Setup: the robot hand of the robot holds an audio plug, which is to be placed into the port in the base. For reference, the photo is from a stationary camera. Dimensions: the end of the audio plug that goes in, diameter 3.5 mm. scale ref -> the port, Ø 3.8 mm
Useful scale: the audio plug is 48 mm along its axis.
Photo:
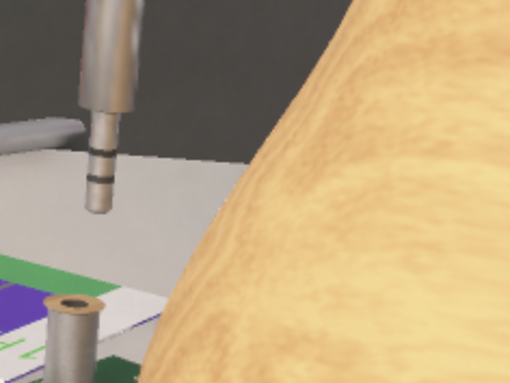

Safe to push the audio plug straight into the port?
No. Move the audio plug 2 mm left and 9 mm farther from the camera. Then push it straight in.

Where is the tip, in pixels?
(97, 211)

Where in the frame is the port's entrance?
(74, 303)

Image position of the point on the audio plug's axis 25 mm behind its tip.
(113, 20)

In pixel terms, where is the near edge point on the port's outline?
(74, 308)

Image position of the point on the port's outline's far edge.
(74, 299)

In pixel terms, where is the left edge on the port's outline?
(60, 302)

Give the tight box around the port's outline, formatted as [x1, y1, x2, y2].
[60, 299, 88, 308]

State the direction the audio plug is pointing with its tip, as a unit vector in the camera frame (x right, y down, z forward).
[-0.13, 0.95, 0.29]

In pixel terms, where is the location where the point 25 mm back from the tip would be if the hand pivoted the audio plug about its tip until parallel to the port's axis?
(112, 20)

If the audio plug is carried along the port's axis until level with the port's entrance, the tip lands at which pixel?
(89, 326)

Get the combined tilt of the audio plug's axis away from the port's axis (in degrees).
1°
